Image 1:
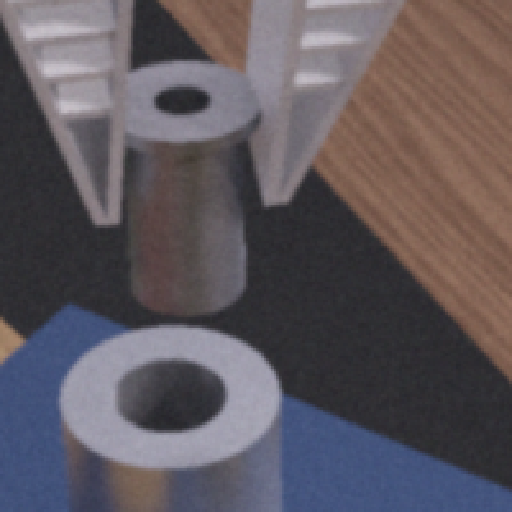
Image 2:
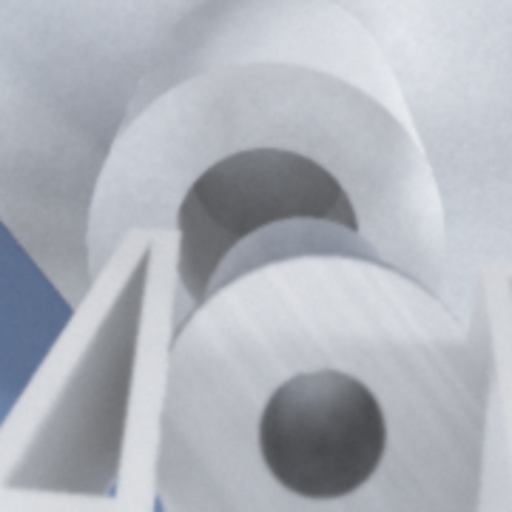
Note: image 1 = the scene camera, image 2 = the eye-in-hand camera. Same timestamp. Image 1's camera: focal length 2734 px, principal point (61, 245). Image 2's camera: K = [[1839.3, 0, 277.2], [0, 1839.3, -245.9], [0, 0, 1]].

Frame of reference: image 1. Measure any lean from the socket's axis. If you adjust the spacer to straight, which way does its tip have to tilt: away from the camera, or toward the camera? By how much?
Away from the camera, 4 degrees
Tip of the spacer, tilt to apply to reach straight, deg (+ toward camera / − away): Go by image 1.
-4°
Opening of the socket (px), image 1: (170, 395)
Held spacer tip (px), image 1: (187, 283)
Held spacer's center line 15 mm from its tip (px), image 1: (184, 180)
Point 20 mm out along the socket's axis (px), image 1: (164, 271)
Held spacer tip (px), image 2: (303, 321)
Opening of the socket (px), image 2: (266, 241)
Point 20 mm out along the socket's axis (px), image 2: (264, 318)
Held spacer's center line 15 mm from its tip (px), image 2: (313, 379)
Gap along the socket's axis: 18.0 mm
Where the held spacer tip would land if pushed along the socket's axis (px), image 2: (299, 251)
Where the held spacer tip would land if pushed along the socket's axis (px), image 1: (191, 395)
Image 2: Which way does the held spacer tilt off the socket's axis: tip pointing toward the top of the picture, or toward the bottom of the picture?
Down
